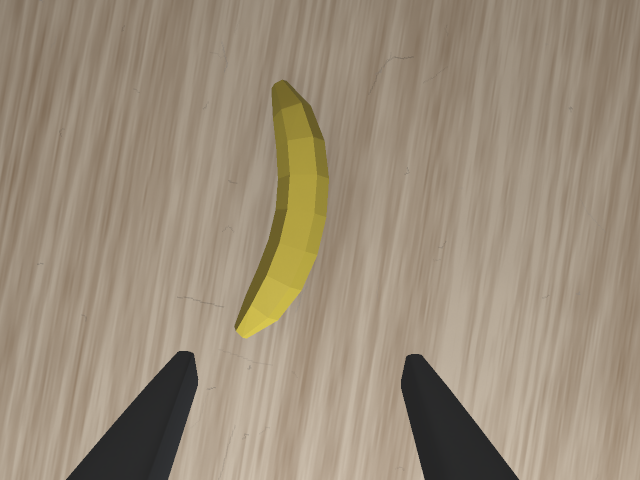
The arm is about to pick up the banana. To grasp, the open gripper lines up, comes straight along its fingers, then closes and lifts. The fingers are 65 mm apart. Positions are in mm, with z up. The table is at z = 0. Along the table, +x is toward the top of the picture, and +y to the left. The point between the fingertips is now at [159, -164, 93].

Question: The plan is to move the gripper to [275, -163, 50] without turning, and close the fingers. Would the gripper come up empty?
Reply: Yes.

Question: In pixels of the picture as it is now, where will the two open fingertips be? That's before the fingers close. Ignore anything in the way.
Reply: [223, 61] and [374, 68]
